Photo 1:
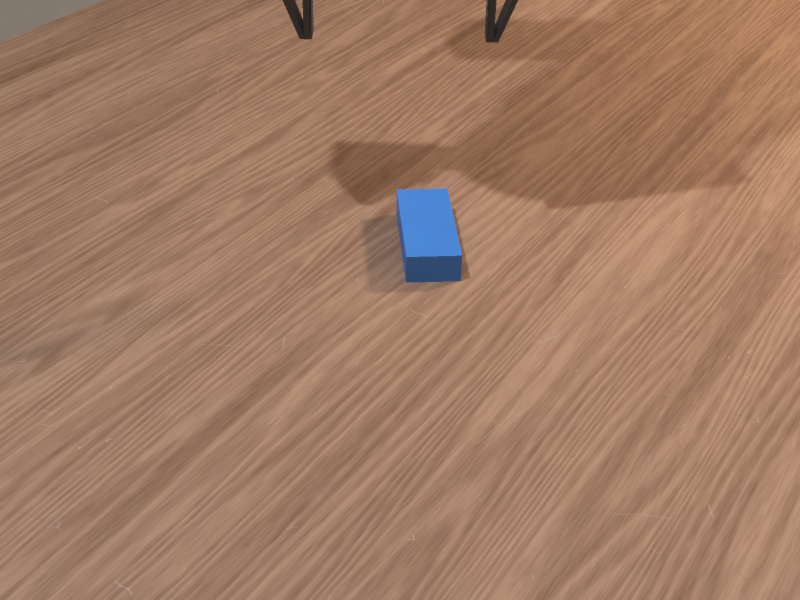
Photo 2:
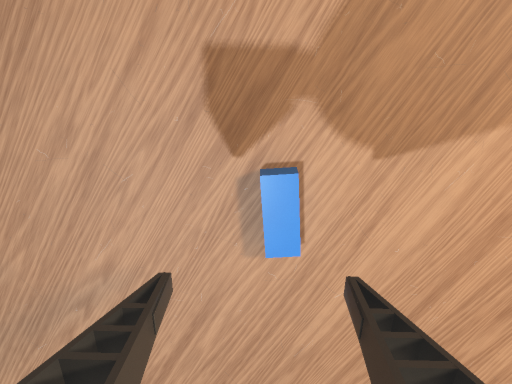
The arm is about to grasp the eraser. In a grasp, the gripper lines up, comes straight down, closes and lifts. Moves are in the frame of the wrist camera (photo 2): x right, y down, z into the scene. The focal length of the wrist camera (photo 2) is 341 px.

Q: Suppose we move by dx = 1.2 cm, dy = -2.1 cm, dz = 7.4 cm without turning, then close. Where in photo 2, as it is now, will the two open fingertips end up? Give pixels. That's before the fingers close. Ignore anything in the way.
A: (224, 213) and (332, 215)

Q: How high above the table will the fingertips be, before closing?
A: 0.7 cm

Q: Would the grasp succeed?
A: Yes

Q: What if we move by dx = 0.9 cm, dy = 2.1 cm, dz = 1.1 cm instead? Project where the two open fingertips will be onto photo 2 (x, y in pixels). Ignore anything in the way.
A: (201, 328) and (360, 331)

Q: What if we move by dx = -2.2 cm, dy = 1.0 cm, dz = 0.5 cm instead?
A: (116, 304) and (281, 308)

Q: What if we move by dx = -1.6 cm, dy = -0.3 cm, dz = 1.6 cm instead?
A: (143, 263) and (296, 266)

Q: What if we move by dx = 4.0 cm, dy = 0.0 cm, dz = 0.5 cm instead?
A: (279, 278) and (446, 282)

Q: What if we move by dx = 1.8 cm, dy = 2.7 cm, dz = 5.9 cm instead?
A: (232, 303) and (349, 305)

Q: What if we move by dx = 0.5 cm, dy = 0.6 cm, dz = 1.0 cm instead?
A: (190, 290) and (350, 293)

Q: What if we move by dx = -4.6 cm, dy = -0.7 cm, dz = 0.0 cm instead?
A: (47, 263) and (218, 266)

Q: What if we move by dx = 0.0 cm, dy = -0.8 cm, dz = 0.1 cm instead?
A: (172, 260) and (344, 263)
